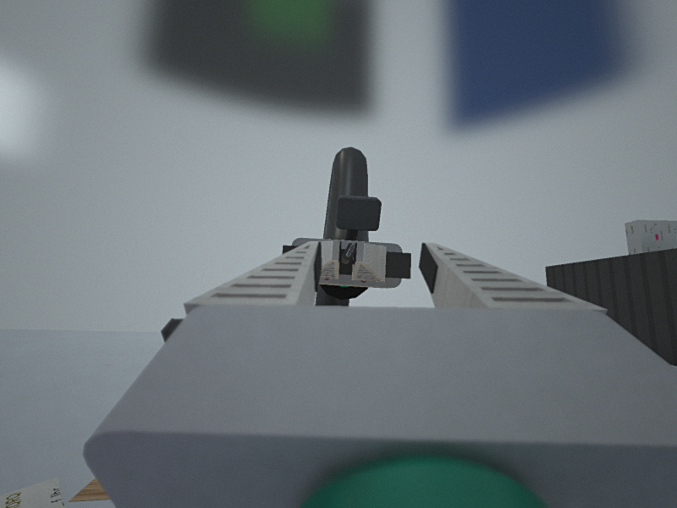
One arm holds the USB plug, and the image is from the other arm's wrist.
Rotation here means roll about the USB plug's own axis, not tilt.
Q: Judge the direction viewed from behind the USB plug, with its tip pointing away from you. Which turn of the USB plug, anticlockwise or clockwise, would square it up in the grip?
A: Clockwise
